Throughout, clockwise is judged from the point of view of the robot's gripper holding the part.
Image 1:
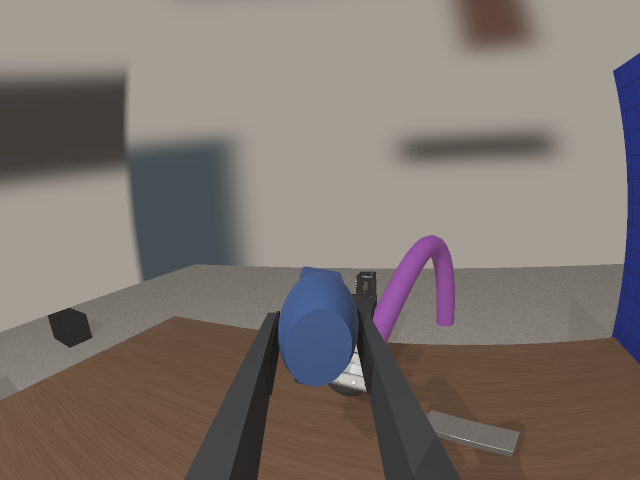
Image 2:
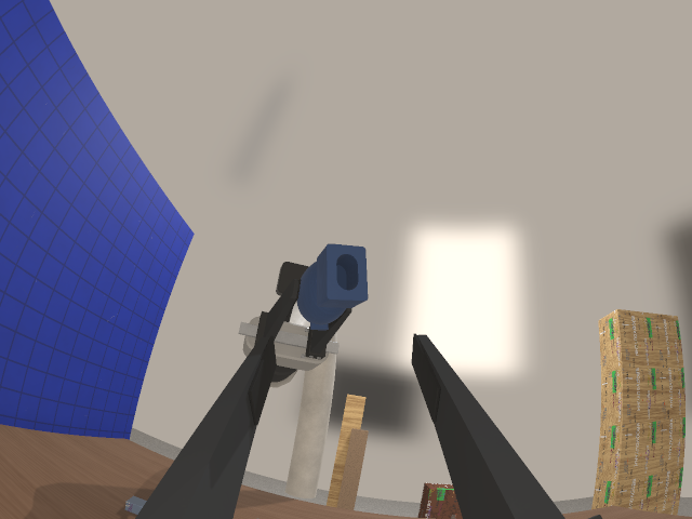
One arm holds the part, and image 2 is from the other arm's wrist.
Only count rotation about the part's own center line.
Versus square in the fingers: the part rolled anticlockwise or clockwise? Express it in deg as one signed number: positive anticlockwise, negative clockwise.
-10.4
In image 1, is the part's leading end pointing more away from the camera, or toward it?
away
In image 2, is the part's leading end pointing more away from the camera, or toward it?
toward
